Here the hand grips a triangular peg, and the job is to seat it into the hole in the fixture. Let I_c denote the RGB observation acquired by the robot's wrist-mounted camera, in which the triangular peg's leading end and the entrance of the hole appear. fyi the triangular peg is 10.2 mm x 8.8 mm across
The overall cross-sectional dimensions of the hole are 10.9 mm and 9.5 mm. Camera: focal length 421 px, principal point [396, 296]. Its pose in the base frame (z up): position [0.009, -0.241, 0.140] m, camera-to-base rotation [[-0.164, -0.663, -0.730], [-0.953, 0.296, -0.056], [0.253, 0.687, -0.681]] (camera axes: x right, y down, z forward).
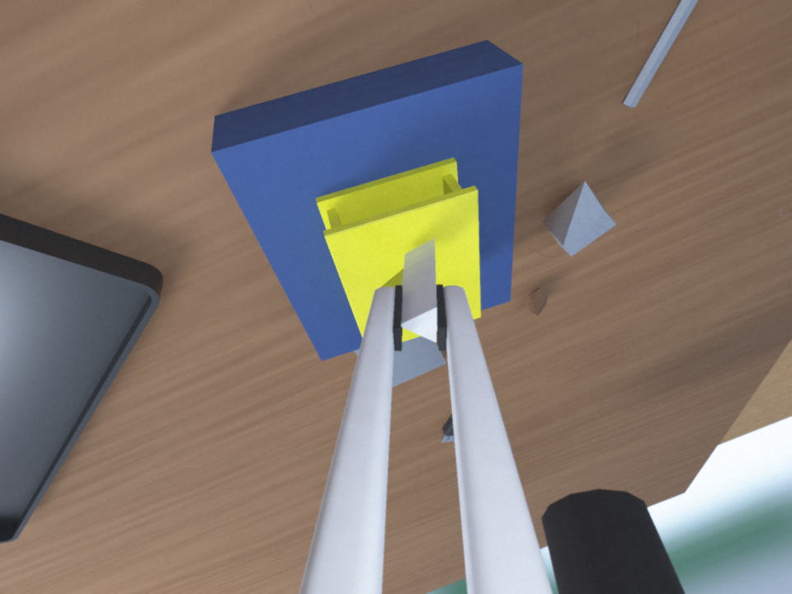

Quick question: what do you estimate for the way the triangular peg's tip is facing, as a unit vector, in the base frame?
[-0.25, -0.27, -0.93]

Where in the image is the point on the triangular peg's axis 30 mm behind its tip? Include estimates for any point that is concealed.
[423, 312]

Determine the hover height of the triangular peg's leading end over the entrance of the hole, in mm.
2.9 mm

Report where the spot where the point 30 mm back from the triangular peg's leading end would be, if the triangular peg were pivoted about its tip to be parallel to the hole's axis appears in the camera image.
[460, 328]

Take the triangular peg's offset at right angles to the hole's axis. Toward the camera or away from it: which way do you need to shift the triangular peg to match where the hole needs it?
Away

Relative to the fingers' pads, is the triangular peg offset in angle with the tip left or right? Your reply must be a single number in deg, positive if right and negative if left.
1

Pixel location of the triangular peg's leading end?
[424, 253]

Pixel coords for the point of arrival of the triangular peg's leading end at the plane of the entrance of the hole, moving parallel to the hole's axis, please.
[421, 247]

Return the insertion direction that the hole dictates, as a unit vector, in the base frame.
[0.00, 0.00, -1.00]

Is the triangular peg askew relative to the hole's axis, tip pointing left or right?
Right

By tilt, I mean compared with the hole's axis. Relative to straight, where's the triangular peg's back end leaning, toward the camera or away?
It's leaning toward the camera.

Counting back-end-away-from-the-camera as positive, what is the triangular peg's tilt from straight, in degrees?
-17 degrees

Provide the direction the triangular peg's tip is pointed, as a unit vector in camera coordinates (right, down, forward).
[0.06, -0.55, 0.83]

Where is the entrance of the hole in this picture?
[397, 283]

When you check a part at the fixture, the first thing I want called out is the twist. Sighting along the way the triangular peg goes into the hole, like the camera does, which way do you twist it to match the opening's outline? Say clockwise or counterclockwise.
counterclockwise
